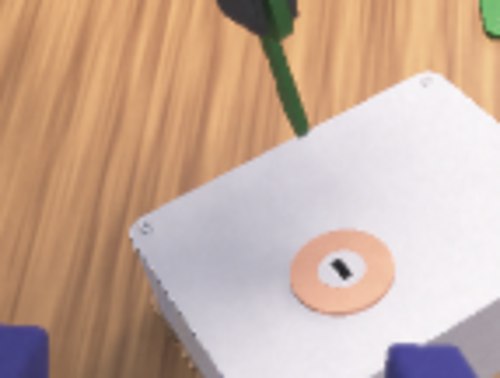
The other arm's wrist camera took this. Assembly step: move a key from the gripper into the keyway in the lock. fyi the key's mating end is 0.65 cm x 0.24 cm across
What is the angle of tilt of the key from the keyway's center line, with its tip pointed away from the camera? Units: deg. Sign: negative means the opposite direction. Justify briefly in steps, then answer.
If it were straight, the key would be seen about 48° from end-on
It's seen about 51° from end-on
Its rear end leans 51 - 48 = 3° away from the camera, so its tip points towards the camera
Answer: -3

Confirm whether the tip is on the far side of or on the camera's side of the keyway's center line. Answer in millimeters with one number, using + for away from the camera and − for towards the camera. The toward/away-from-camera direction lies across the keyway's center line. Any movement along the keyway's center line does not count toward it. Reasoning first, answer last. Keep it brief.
Tip at (301, 134), keyway at (341, 269)
Gap along the axis ≈ 42.4 mm
Pushed straight in, it lands at (326, 252)
Its miss has a component of 19.4 px away from the camera
Scale that way ≈ 2.88 px/mm
Offset = 19.4 / 2.88 = 6.7 mm
Answer: 6.7

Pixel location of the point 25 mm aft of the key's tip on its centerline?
(272, 48)

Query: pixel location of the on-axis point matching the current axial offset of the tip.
(318, 151)

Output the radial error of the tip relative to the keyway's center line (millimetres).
7.4 mm
